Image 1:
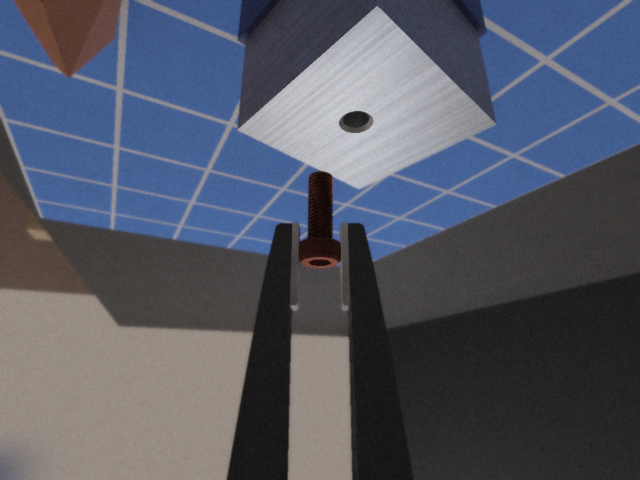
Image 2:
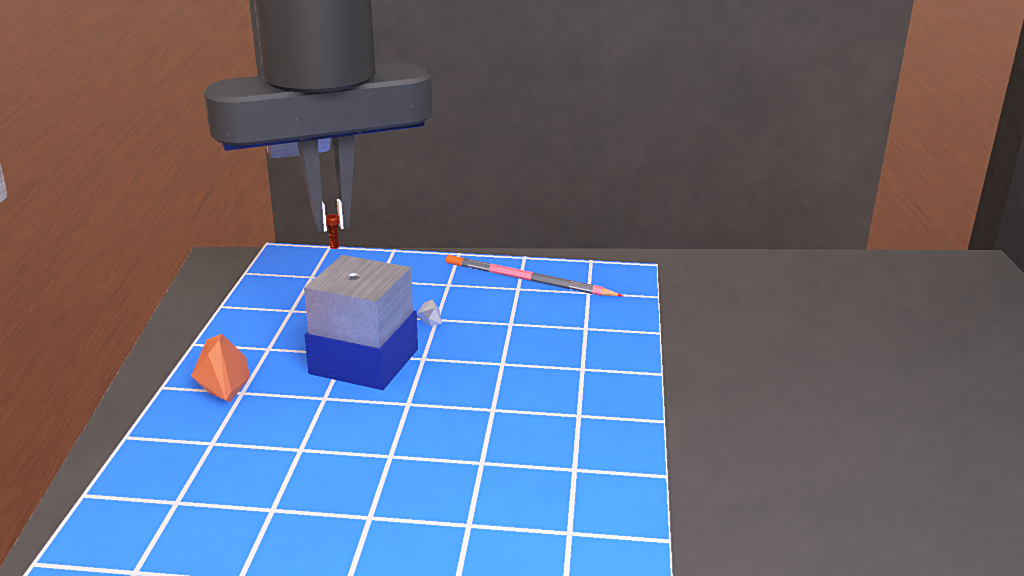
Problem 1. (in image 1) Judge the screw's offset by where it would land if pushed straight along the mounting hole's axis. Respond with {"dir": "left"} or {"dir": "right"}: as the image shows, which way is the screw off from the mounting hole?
{"dir": "left"}
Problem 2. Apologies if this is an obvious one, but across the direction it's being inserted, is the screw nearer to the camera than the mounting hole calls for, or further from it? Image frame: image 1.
nearer
